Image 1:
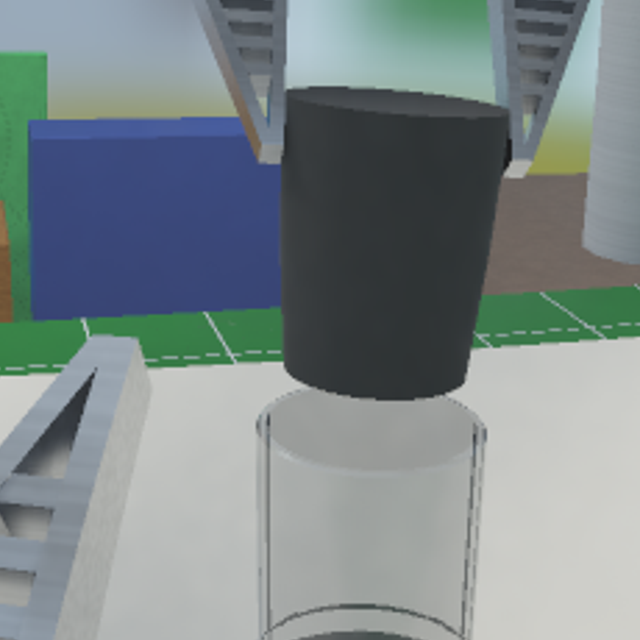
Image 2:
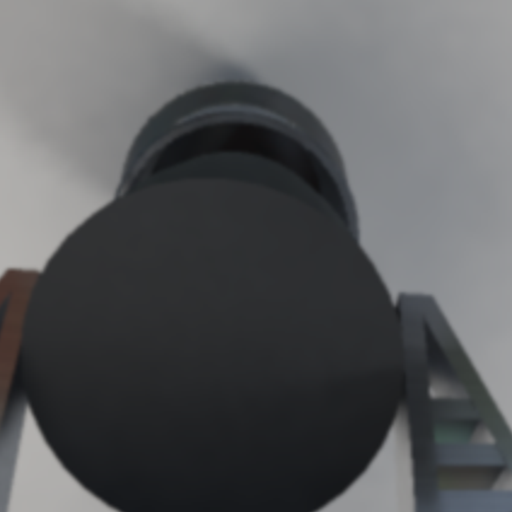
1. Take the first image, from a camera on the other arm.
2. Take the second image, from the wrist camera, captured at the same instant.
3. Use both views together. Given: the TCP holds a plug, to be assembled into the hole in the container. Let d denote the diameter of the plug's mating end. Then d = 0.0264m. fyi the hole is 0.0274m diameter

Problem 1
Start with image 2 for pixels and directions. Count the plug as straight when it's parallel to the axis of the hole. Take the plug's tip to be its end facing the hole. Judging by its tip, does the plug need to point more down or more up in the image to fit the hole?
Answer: down
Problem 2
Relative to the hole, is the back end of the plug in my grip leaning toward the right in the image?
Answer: No
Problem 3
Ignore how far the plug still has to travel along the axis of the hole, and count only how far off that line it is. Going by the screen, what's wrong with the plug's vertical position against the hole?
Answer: It's low
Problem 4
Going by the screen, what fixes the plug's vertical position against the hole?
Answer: Bring it higher
